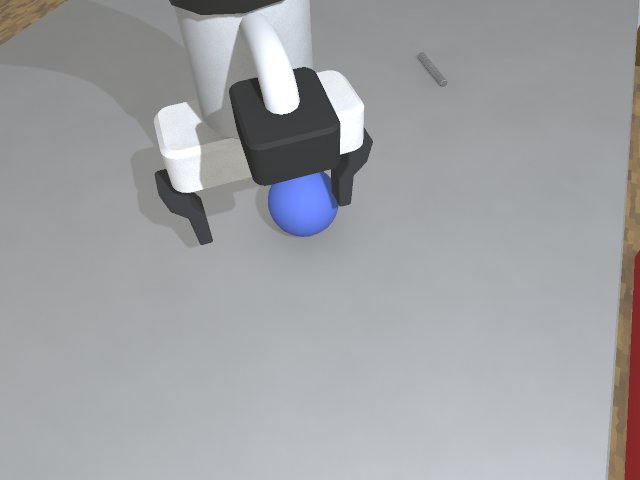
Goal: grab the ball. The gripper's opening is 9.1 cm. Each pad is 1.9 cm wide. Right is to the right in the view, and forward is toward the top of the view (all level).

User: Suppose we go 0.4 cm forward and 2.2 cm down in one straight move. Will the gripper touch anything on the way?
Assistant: Yes
